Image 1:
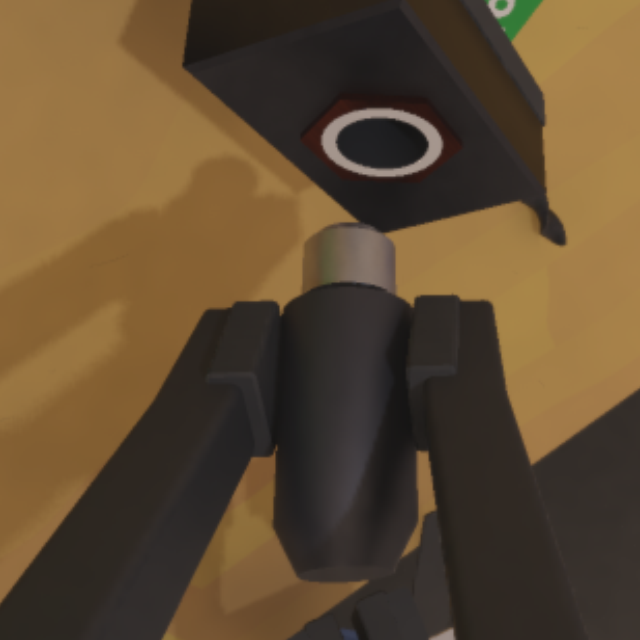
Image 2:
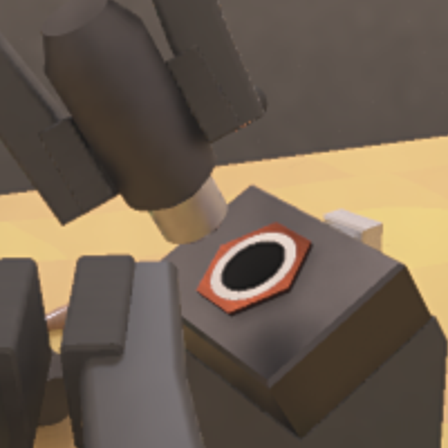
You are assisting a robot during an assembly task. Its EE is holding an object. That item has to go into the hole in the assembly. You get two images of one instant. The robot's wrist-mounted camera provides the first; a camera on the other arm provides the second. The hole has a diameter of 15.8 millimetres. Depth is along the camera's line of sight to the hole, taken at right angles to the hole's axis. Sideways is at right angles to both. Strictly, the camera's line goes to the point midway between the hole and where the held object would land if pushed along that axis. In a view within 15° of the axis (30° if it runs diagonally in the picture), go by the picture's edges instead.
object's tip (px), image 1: [349, 237]
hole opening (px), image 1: [382, 144]
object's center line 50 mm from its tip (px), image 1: [346, 545]
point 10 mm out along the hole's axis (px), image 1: [381, 194]
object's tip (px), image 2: [199, 226]
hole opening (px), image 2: [253, 265]
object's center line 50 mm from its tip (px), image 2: [84, 31]
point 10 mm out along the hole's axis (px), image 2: [233, 232]
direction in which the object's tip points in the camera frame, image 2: [0.38, 0.72, 0.57]
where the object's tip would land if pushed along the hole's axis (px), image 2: [233, 282]
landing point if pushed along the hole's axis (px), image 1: [353, 152]

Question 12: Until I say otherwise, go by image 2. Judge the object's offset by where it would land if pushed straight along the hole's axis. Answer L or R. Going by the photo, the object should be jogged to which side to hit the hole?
R

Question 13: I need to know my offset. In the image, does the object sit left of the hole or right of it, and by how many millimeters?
Left of it, 5.5 mm

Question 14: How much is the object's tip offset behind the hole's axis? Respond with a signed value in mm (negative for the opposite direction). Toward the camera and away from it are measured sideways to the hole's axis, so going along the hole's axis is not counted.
-1.6

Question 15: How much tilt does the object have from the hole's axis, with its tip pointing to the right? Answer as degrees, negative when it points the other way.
-1
